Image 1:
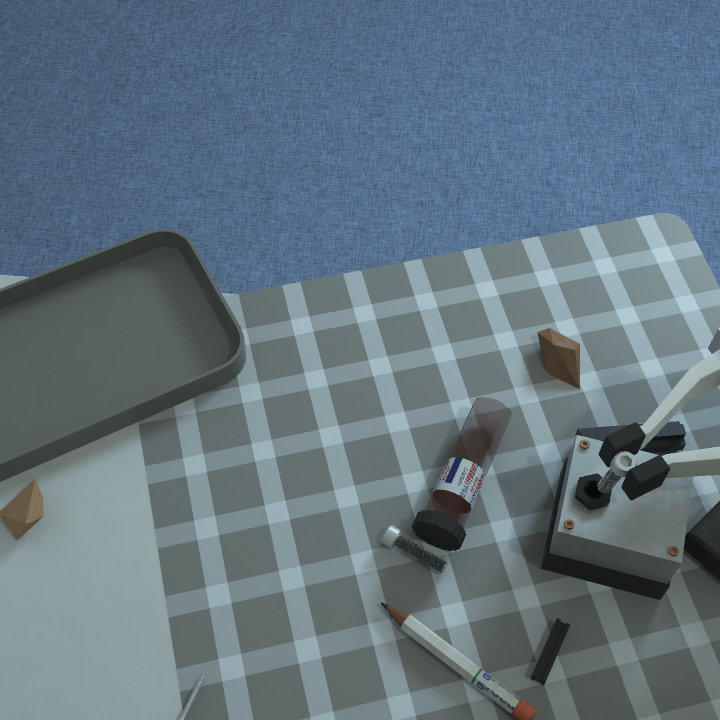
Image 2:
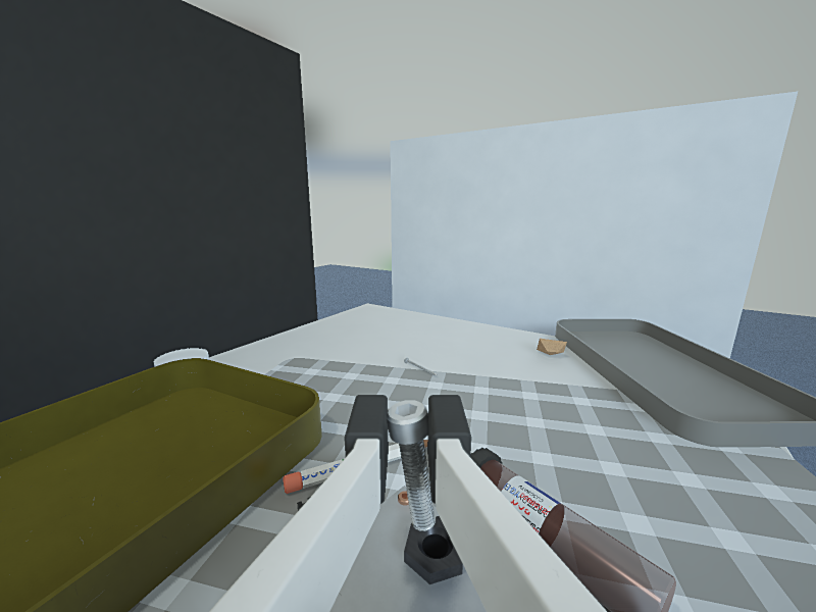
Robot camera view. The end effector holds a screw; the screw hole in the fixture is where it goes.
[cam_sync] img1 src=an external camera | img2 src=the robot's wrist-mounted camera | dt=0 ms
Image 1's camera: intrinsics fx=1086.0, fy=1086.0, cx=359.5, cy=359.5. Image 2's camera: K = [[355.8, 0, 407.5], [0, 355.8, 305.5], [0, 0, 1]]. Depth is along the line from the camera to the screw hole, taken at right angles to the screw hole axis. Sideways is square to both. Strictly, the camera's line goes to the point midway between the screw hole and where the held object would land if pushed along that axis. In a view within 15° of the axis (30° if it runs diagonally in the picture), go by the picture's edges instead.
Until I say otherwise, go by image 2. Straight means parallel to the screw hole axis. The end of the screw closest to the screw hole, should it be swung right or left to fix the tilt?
It should be swung left.
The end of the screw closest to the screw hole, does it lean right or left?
It leans right.
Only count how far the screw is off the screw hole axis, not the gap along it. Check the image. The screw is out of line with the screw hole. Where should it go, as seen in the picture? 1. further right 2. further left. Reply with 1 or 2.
1
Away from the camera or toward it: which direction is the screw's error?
Toward the camera.
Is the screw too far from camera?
No
